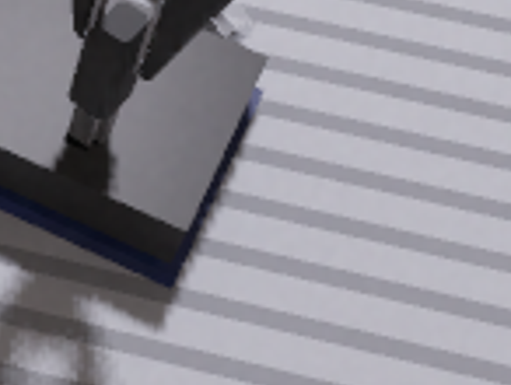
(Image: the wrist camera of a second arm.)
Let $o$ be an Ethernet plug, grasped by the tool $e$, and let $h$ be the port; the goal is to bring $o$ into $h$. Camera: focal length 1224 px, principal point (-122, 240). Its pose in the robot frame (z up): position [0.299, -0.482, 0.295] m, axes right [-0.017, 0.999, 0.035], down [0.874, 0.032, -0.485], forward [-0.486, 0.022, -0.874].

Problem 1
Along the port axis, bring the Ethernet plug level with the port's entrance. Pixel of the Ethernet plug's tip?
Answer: (89, 126)
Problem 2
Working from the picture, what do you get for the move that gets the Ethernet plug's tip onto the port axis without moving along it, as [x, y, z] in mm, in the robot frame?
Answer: [1.1, -1.7, 0.0]
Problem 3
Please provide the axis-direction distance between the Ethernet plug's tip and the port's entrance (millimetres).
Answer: 0.2 mm
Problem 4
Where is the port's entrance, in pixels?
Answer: (83, 129)
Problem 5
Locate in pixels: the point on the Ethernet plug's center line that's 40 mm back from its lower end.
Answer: (120, 32)
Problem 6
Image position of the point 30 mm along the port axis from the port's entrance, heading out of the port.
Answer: (105, 61)
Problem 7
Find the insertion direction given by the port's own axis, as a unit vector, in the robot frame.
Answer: [0.00, 0.00, -1.00]
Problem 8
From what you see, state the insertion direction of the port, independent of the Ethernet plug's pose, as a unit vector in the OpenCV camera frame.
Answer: [-0.03, 0.49, 0.87]
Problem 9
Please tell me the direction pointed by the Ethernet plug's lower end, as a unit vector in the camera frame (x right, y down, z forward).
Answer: [-0.03, 0.49, 0.87]
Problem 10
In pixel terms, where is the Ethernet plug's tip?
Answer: (89, 126)
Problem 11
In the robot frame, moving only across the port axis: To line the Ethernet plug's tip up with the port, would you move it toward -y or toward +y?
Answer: -y
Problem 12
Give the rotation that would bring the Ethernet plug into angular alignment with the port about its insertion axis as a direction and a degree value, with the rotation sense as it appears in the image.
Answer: anticlockwise 13 deg
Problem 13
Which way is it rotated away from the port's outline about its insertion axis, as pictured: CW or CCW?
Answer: CW
